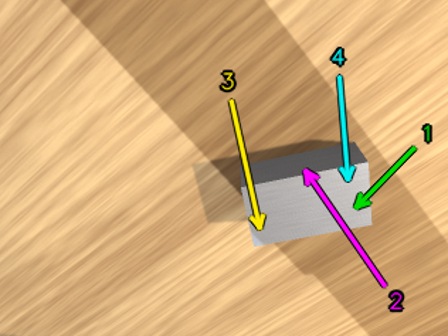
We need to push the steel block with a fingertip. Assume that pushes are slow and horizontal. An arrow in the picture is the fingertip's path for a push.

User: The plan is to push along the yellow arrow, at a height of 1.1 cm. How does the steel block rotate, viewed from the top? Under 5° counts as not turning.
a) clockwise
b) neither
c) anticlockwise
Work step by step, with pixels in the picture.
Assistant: The push goes from [231, 101] to [259, 227].
In the picture, it goes mostly down.
The center of mass is at [304, 194].
The push's line passes left of the center of mass.
Pushing down, left of the center of mass, turns it counterclockwise.
Answer: c
